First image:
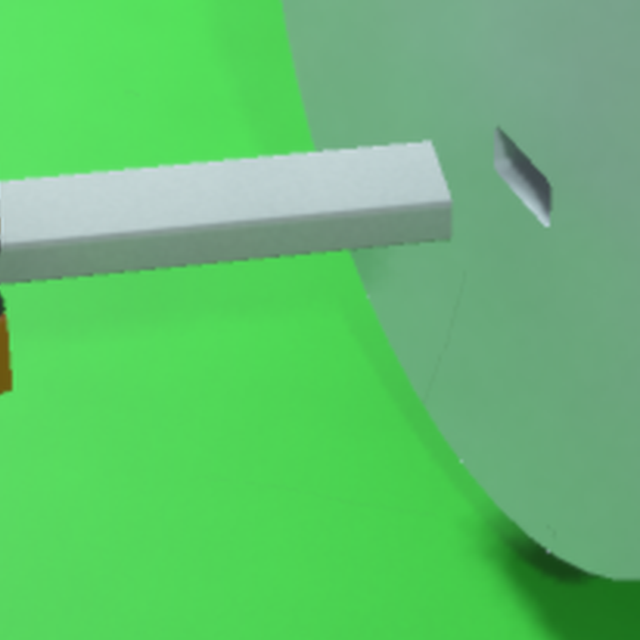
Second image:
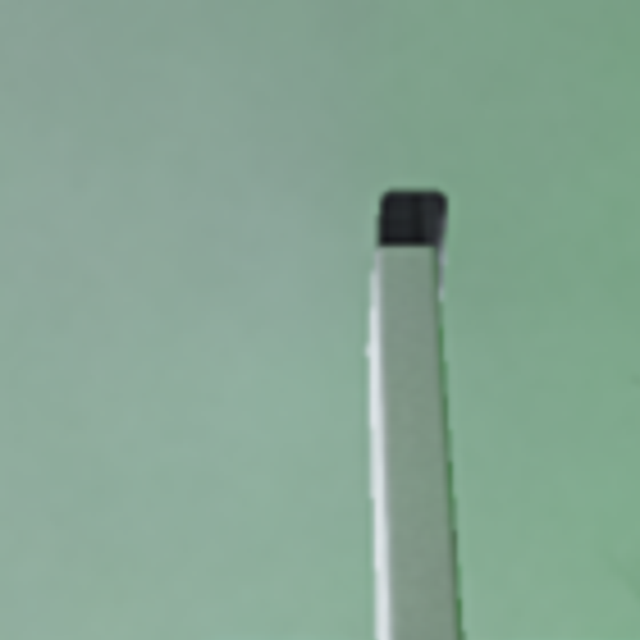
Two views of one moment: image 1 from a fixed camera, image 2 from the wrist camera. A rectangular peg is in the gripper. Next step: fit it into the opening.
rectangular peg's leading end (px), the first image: [440, 190]
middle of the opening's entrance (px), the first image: [522, 175]
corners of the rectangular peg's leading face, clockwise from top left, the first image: [430, 138], [452, 203], [451, 243], [428, 177]
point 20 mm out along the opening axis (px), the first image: [337, 230]
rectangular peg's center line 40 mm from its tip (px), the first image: [23, 230]
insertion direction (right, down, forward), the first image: [0.89, -0.26, 0.38]
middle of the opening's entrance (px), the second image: [410, 259]
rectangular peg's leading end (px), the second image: [402, 303]
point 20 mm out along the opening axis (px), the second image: [427, 362]
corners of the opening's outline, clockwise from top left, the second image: [379, 190], [449, 189], [440, 326], [373, 326]
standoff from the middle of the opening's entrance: 9.0 mm
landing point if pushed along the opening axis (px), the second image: [395, 259]
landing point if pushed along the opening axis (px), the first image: [522, 166]
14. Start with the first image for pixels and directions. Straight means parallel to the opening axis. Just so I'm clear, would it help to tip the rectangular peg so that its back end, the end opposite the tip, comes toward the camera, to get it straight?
Yes
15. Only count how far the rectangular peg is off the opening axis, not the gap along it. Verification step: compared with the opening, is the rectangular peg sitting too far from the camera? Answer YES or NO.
NO
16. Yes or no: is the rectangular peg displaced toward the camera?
Yes
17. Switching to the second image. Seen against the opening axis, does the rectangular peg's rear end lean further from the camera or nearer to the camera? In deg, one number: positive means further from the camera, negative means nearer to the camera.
+15
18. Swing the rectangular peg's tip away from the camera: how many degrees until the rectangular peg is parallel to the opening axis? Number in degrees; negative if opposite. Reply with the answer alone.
+15
